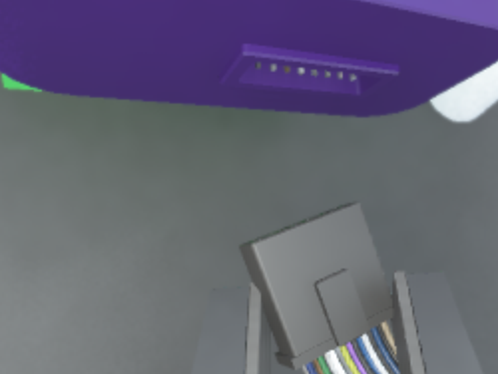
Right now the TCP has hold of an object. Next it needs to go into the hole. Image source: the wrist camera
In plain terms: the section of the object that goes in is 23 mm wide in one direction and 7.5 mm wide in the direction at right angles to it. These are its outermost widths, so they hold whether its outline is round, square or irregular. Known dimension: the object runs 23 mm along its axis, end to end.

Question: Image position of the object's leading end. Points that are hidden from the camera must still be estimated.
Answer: [300, 222]

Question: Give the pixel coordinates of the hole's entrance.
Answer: [312, 80]

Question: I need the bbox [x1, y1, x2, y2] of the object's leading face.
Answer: [237, 200, 360, 245]

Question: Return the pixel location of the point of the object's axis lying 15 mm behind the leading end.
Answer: [327, 297]

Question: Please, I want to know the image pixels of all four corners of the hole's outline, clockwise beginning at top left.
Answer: [253, 62], [383, 78], [359, 94], [236, 82]

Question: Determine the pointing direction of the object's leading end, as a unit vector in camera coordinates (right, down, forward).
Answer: [-0.33, -0.93, -0.15]

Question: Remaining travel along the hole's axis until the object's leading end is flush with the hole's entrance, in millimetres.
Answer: 22 mm

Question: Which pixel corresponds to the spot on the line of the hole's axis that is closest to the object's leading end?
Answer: [326, 212]

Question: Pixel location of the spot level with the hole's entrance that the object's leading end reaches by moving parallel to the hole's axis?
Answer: [287, 104]

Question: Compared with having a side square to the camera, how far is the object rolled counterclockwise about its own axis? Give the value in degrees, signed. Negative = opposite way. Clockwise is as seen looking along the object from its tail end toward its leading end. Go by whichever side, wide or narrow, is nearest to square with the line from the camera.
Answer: -25

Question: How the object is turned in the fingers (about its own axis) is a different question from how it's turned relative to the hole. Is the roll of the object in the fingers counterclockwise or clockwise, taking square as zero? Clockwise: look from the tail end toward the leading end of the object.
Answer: clockwise

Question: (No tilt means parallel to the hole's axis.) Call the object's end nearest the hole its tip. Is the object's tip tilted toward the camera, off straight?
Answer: Yes.

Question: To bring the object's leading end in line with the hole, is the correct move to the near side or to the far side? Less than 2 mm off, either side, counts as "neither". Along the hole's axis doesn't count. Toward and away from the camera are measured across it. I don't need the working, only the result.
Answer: near side

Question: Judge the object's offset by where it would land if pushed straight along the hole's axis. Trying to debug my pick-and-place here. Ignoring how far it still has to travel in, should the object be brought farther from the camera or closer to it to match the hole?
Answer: Closer

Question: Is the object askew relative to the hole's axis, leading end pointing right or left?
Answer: left

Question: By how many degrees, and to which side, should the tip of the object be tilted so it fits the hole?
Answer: 14° to the right

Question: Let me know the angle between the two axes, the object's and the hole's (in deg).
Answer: 17°
